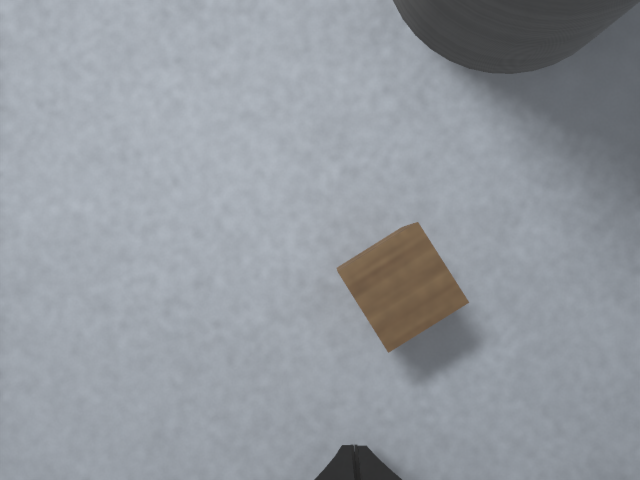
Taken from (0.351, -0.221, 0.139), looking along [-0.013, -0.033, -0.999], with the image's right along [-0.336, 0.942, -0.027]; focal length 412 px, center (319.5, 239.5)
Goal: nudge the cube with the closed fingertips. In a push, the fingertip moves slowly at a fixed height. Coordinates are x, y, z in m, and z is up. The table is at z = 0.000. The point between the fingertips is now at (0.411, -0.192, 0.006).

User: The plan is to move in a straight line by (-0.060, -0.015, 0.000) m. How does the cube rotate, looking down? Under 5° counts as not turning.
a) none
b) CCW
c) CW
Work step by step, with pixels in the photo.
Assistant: The push goes from (353, 459) to (372, 266).
In the photo, it goes mostly up.
The center of mass is at (395, 283).
The push's line passes left of the center of mass.
Pushing up, left of the center of mass, turns it clockwise.
Answer: c

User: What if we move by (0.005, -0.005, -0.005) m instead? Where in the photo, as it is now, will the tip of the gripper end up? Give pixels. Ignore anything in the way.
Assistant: (333, 460)

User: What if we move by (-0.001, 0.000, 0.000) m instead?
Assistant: (354, 457)

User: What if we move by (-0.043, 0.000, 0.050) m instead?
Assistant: (441, 381)

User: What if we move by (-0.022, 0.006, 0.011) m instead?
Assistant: (401, 414)
